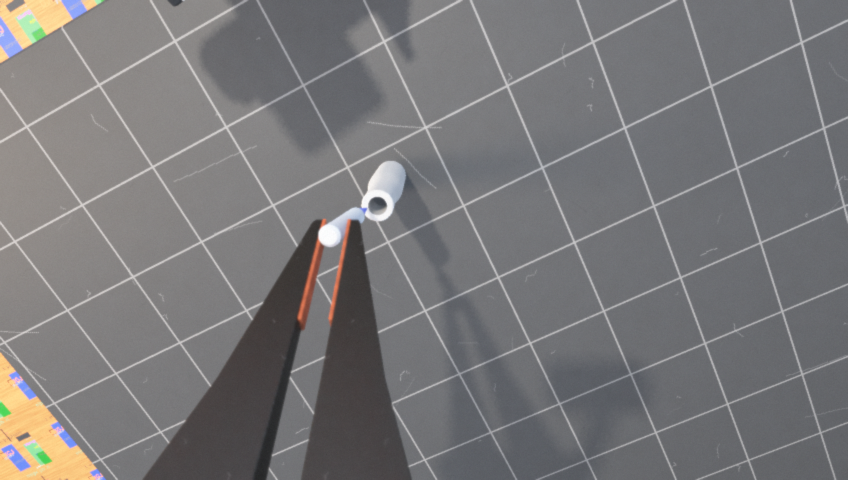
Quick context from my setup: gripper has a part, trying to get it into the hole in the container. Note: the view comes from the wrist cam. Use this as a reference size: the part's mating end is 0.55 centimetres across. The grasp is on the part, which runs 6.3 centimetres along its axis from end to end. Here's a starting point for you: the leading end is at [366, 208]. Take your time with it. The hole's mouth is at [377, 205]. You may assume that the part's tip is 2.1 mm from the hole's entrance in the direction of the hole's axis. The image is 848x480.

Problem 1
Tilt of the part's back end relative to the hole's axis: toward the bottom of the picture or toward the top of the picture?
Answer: Up

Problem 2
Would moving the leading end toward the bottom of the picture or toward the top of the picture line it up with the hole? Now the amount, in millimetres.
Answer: 1 mm up

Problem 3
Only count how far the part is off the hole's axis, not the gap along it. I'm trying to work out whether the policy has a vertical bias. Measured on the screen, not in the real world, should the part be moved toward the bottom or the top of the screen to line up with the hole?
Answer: Top

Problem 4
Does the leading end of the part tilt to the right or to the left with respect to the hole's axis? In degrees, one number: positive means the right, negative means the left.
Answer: 3.6

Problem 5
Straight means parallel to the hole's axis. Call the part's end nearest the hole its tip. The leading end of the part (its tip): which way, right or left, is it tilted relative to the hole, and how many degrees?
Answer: Right, 3.6°

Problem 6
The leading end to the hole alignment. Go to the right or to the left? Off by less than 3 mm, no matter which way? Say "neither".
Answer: Right

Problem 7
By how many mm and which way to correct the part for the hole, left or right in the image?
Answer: 5 mm right

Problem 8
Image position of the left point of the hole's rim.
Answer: [367, 205]

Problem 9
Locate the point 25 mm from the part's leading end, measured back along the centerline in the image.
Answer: [354, 217]

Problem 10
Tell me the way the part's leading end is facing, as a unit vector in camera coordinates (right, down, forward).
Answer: [0.06, -0.20, 0.98]

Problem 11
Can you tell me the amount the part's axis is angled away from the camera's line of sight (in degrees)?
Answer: 13.0

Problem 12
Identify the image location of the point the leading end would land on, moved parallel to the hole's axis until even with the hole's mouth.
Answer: [366, 207]
